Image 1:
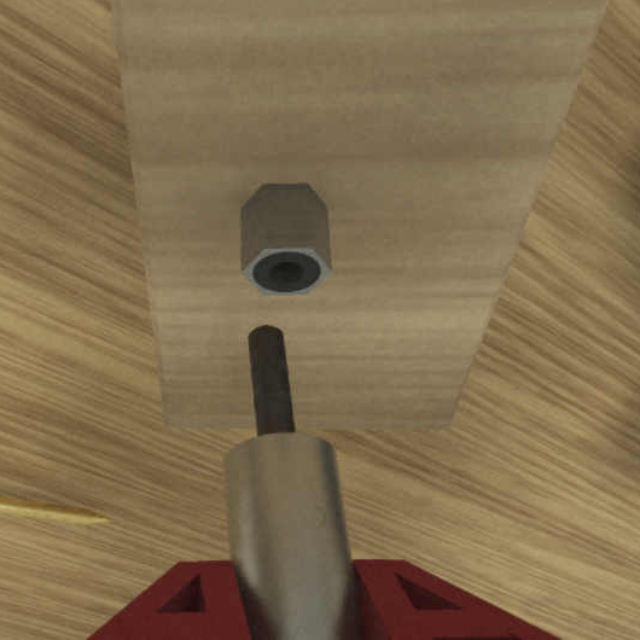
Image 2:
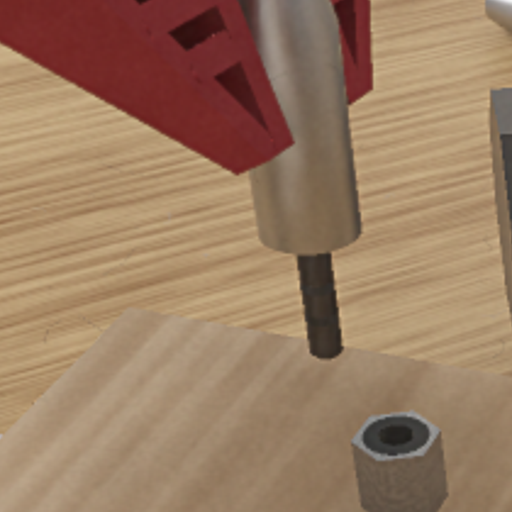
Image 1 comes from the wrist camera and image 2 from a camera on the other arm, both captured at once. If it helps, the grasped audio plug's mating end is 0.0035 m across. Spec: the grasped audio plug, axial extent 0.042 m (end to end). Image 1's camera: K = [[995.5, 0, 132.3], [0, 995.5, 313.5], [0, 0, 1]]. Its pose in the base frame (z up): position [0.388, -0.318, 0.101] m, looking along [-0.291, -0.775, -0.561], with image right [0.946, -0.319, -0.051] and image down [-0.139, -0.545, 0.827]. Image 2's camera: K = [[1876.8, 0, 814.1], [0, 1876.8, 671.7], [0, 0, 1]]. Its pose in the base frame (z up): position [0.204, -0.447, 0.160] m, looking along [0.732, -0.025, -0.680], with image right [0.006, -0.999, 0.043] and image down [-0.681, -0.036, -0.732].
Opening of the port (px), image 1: [286, 272]
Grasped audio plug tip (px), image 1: [265, 332]
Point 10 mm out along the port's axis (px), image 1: [290, 350]
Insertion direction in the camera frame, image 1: [0.05, -0.83, 0.56]
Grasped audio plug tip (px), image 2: [327, 354]
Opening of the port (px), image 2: [396, 435]
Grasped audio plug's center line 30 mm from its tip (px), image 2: [289, 76]
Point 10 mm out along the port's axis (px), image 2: [386, 359]
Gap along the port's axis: 11.2 mm
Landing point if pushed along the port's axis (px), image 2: [340, 440]
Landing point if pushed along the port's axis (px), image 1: [262, 242]

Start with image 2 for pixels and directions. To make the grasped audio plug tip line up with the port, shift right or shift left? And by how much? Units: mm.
Right, 6.0 mm

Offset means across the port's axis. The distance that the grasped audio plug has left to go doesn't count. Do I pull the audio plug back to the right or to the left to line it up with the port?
right

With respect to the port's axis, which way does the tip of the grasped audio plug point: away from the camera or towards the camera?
Towards

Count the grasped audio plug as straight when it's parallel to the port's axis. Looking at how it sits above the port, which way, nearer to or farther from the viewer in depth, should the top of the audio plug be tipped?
Toward the viewer

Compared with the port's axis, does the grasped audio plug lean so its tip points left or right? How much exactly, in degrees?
Left, 1 deg
